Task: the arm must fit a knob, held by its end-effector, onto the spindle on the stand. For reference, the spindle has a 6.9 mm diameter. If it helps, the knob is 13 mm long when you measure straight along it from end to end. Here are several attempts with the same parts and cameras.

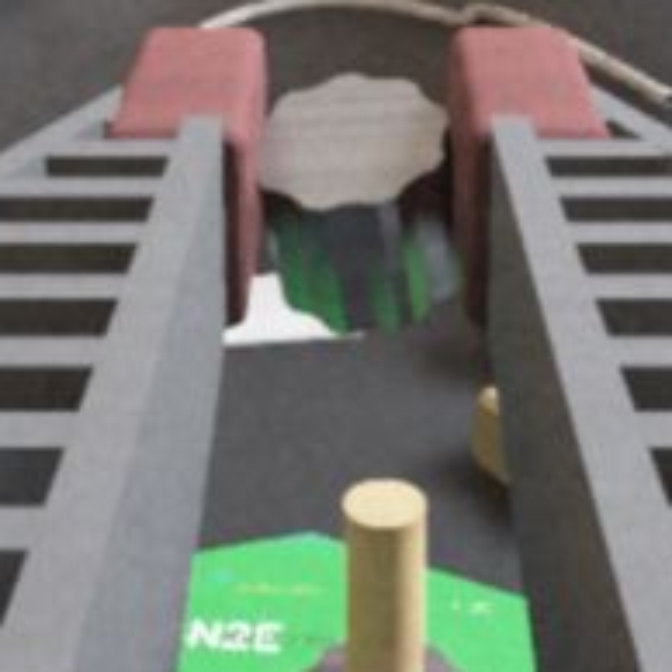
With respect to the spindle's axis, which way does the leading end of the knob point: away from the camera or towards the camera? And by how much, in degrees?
19.6 degrees away

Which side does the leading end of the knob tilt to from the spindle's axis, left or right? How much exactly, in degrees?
7.4 degrees right

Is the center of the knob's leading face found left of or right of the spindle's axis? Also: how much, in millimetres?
1.2 mm left
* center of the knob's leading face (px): (370, 265)
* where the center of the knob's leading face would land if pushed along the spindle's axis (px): (370, 526)

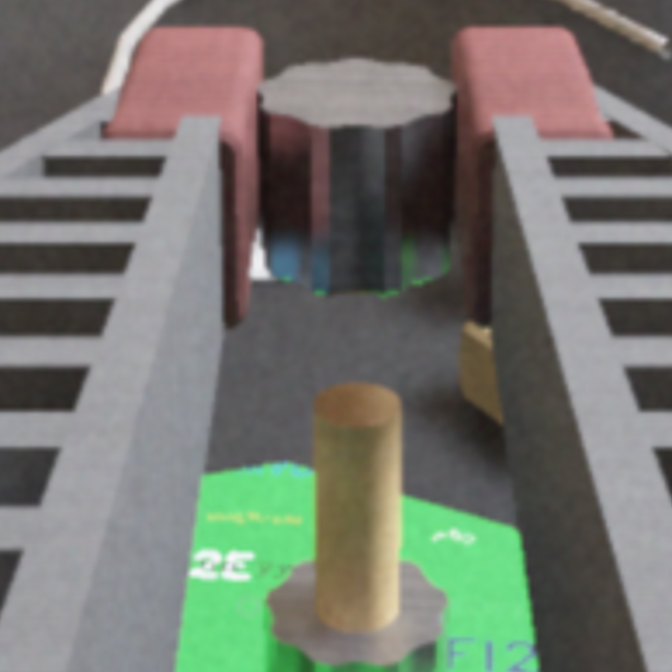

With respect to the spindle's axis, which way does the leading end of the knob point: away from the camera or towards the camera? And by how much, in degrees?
0.0 degrees

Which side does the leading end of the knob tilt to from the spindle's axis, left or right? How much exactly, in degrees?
0.0 degrees

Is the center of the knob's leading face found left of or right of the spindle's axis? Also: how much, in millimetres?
0.0 mm
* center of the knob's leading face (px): (356, 254)
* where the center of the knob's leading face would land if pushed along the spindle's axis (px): (356, 404)
